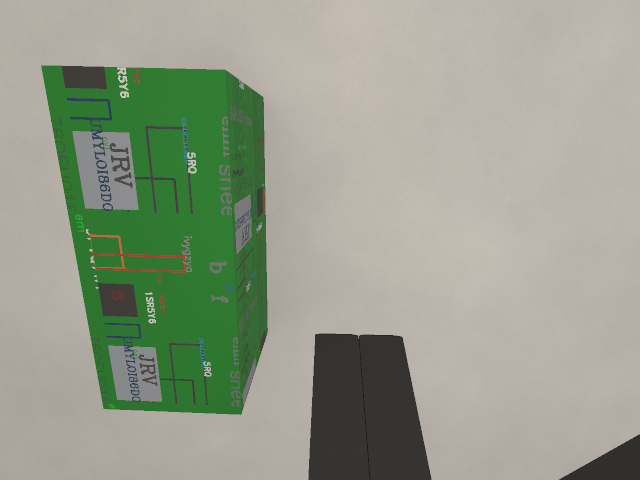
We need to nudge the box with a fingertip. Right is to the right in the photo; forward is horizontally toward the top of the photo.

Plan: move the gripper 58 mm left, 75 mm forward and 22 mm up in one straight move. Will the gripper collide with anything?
Yes

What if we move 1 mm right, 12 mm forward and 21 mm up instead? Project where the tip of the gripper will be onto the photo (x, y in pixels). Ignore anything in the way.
(367, 361)
